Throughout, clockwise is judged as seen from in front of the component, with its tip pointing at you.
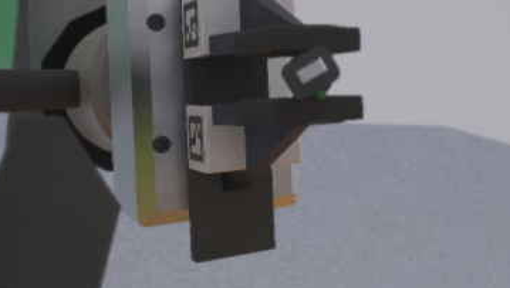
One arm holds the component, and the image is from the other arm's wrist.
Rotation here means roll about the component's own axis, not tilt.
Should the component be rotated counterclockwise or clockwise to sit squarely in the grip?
clockwise

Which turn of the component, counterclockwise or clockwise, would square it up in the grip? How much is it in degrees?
clockwise, 28°

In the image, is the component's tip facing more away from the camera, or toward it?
toward
